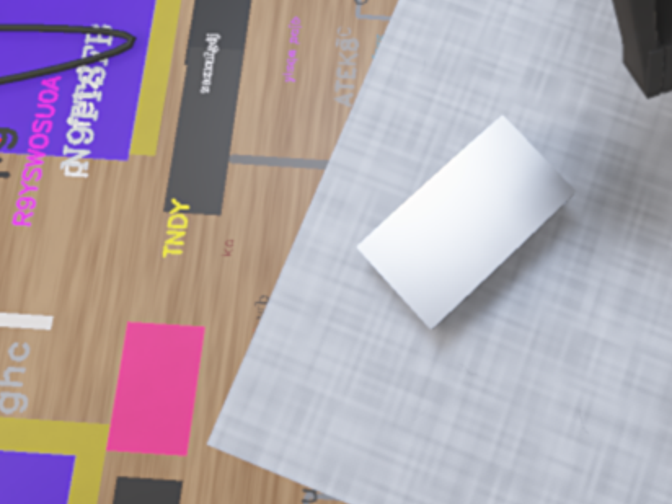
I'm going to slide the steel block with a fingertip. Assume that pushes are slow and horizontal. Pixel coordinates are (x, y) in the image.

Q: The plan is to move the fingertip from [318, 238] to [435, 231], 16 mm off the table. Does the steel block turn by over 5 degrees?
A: Yes
